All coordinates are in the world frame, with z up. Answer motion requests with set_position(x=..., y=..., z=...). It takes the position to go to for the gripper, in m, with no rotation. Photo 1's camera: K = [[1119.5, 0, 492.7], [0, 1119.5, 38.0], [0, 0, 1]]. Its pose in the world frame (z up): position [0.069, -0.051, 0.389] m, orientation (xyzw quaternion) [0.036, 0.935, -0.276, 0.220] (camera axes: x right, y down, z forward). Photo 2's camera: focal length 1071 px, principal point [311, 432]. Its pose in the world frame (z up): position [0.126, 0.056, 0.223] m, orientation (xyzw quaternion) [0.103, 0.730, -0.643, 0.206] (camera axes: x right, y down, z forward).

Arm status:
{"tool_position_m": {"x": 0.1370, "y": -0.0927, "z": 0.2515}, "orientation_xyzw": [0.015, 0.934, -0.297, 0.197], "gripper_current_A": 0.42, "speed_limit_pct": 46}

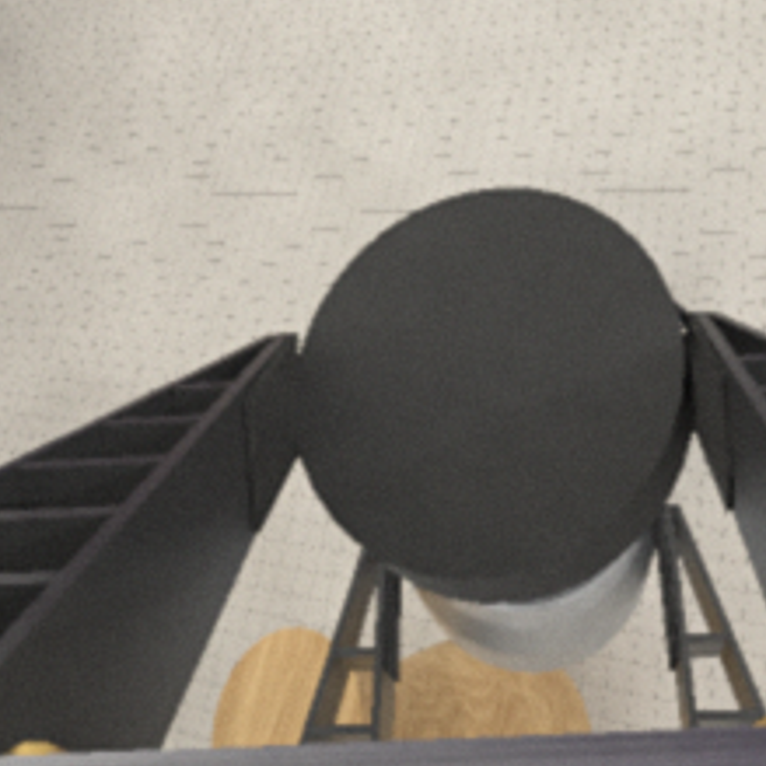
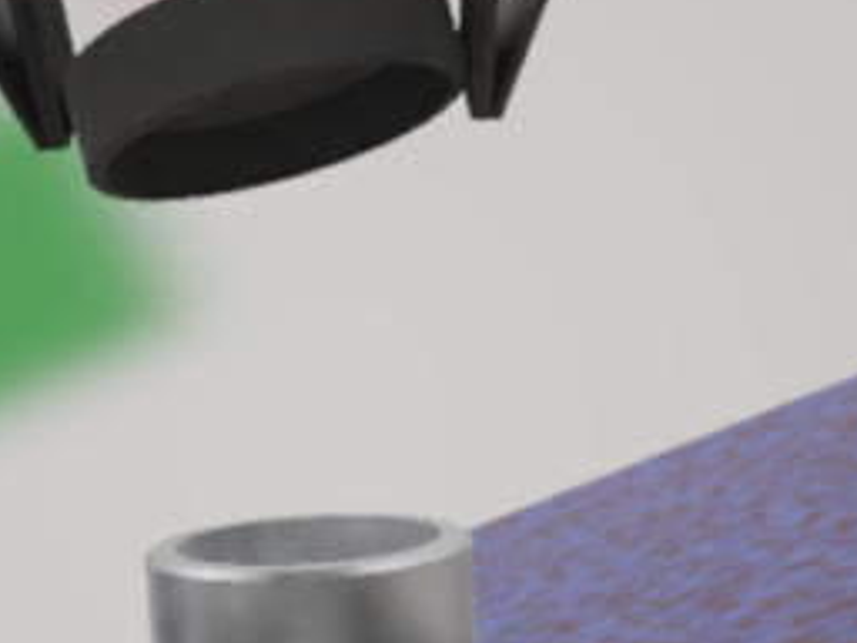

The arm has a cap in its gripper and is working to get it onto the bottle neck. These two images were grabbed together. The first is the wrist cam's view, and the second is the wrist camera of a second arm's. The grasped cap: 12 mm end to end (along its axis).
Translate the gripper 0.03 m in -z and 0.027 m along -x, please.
set_position(x=0.1100, y=-0.0927, z=0.2215)

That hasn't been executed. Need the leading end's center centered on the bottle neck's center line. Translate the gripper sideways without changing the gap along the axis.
set_position(x=0.1375, y=-0.0983, z=0.2513)
